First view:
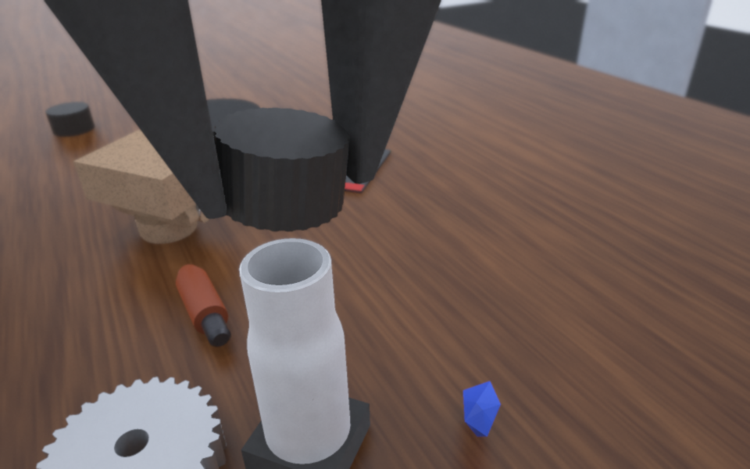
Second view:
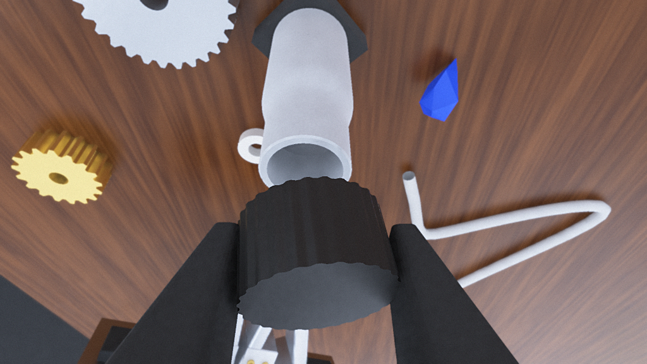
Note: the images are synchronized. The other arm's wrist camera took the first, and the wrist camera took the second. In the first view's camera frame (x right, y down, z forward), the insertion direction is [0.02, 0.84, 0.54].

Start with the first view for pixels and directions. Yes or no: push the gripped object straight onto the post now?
No. Tilt the gripped object's tail end 8 deg left, pivoting on its leading end. Move the gripped object 1 mm left and 3 mm towards the camera. Then guide it straight on.
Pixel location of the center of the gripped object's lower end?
(281, 198)
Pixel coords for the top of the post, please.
(285, 262)
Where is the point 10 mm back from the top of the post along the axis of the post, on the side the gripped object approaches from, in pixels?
(281, 230)
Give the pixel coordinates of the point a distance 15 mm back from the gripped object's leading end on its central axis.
(282, 143)
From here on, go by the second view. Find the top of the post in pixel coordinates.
(305, 172)
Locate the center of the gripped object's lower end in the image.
(310, 222)
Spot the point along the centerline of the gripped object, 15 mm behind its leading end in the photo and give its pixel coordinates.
(318, 285)
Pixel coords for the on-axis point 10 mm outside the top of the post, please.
(304, 201)
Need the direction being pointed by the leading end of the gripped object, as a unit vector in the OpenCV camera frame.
[-0.13, -0.77, 0.62]
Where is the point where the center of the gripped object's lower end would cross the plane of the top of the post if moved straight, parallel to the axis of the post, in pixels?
(311, 166)
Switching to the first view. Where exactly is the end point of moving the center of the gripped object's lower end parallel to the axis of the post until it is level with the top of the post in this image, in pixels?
(288, 256)
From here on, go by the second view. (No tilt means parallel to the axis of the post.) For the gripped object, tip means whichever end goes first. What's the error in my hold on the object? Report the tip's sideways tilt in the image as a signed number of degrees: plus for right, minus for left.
-7°
